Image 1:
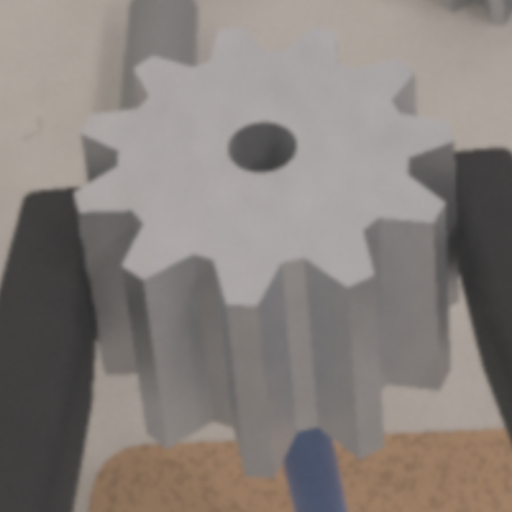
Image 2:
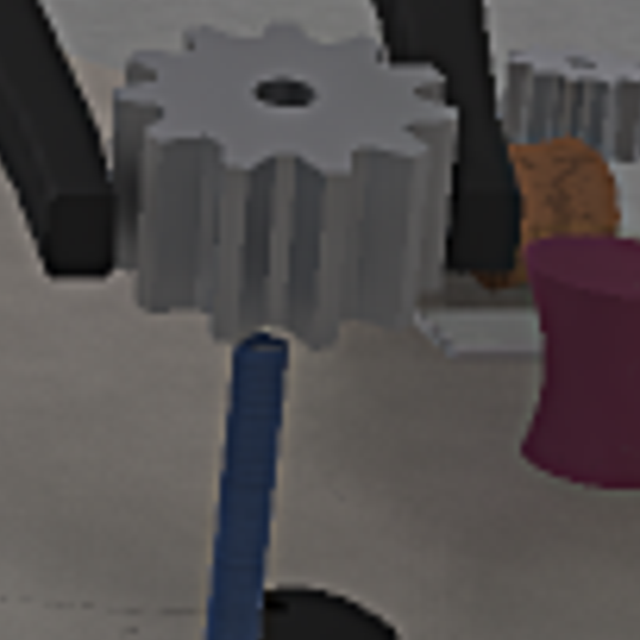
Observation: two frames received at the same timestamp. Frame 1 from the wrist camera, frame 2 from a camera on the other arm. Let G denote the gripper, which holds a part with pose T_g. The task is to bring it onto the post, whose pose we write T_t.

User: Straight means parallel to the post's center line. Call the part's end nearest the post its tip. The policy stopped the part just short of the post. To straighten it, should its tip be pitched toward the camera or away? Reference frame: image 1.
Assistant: Its tip should be pitched away from the camera.

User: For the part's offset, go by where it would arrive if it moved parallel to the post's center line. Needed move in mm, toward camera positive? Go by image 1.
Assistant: 1.3 mm

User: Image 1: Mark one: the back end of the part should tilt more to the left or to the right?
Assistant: left

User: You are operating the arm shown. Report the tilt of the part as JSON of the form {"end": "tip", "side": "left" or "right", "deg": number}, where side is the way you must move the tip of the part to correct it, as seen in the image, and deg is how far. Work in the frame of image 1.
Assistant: {"end": "tip", "side": "right", "deg": 5}
